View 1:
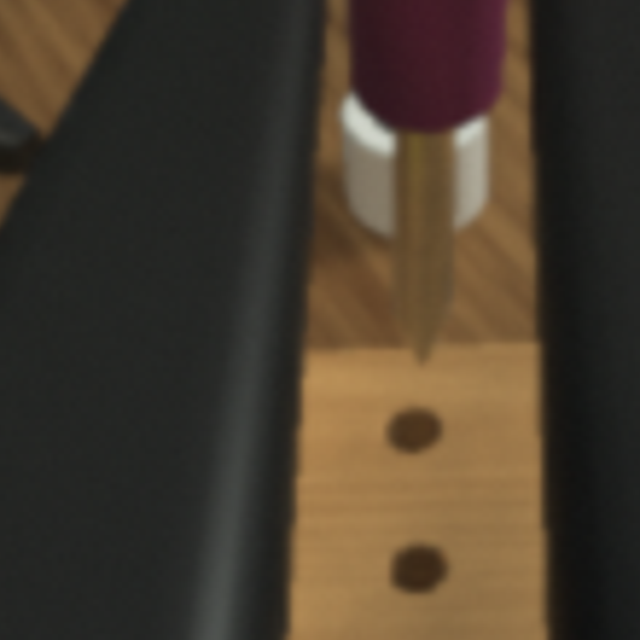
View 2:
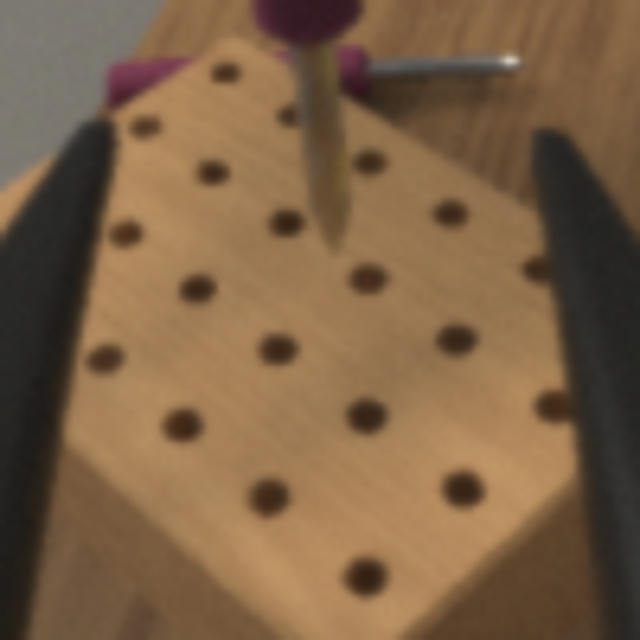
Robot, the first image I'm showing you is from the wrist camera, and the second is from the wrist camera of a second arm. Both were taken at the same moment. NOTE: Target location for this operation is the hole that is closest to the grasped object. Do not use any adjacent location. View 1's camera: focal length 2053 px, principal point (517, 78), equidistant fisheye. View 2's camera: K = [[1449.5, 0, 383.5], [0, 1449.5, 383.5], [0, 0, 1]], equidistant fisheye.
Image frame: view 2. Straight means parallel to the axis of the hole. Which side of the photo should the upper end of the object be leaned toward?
The left.

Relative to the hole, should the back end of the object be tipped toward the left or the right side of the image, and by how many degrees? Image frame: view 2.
Toward the left side, 2 degrees

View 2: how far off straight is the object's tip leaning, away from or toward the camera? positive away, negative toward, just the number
-4°

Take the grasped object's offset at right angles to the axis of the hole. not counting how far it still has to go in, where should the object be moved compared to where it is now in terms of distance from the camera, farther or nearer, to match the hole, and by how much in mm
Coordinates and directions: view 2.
nearer, 1.5 mm
